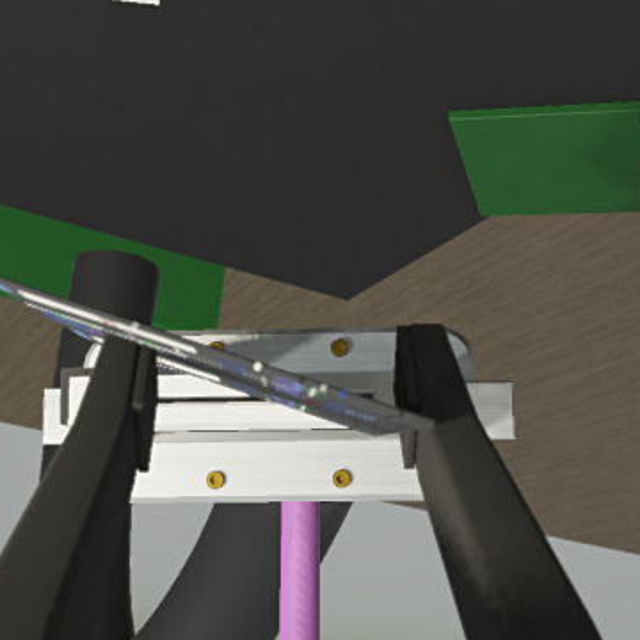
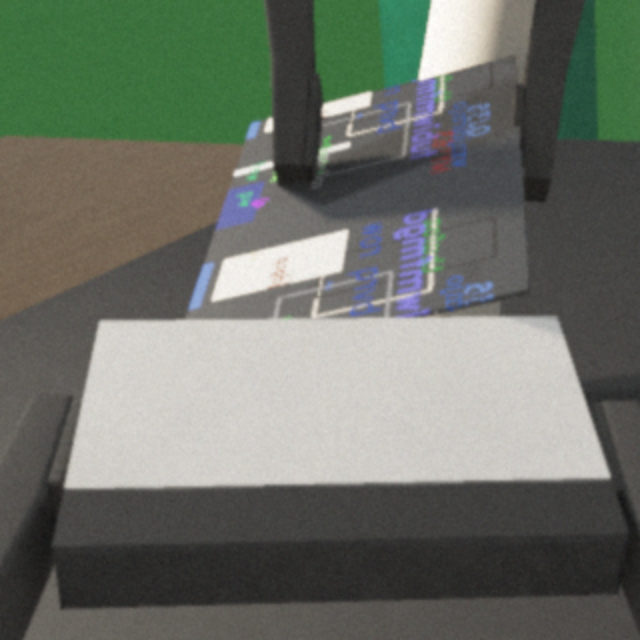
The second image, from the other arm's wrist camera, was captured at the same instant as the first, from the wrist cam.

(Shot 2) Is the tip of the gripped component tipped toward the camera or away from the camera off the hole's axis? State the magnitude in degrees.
1 degree away
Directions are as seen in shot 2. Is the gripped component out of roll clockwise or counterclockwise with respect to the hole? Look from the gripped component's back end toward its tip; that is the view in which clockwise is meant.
clockwise
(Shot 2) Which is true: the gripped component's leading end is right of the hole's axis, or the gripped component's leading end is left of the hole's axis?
right
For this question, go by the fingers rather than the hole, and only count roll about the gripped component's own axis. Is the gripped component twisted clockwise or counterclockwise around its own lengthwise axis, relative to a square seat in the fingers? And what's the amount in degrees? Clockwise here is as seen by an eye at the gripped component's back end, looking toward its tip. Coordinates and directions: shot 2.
19 degrees clockwise
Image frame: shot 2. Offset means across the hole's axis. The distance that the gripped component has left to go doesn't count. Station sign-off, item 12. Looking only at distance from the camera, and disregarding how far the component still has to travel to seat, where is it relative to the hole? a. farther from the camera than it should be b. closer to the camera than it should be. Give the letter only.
a
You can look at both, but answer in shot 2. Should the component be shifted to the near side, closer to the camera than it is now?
Yes
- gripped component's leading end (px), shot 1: (235, 388)
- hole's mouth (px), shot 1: (229, 398)
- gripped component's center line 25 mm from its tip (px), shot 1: (230, 380)
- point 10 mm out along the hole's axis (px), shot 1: (220, 395)
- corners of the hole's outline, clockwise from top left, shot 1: (95, 397), (367, 392), (367, 399), (94, 404)
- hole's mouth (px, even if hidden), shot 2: (330, 346)
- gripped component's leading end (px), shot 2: (344, 333)
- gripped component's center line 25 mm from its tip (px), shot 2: (357, 246)
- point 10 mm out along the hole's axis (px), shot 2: (328, 309)
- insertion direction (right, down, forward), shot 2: [0.07, 0.53, -0.85]
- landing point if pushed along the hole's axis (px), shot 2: (345, 355)
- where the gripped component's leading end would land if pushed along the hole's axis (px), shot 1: (240, 390)
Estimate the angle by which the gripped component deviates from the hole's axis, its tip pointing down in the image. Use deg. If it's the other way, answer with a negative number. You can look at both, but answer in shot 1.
-1
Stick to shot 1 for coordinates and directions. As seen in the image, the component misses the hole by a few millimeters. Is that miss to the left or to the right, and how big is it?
To the right, 2.1 mm
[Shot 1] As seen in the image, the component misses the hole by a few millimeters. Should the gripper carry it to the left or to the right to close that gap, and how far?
To the left, 2.1 mm
